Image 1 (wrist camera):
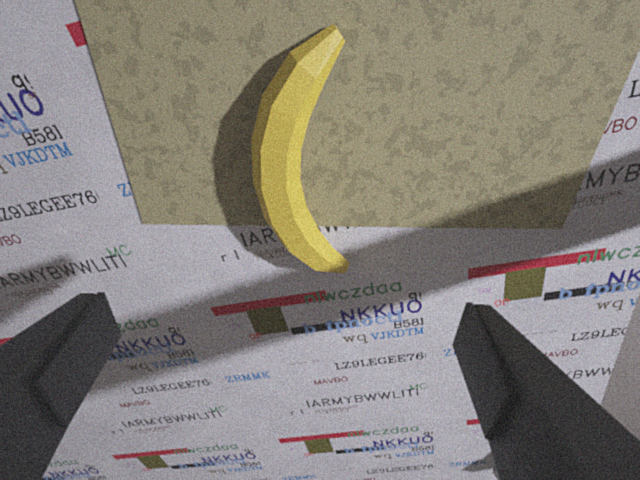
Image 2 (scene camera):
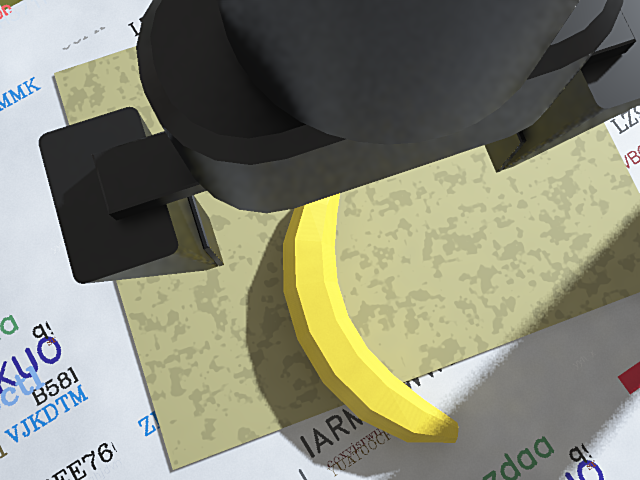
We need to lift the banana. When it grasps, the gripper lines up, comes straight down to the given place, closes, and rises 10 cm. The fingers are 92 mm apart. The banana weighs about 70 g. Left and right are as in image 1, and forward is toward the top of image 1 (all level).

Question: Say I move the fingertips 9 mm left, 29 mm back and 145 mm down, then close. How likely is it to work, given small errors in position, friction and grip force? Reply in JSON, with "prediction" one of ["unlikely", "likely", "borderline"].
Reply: {"prediction": "likely"}

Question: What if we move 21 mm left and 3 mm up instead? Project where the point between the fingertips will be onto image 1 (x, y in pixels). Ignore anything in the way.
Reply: [203, 325]

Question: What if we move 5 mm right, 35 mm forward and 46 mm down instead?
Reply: [309, 135]

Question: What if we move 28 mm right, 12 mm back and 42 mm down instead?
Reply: [371, 259]

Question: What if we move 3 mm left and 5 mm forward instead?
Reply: [272, 305]
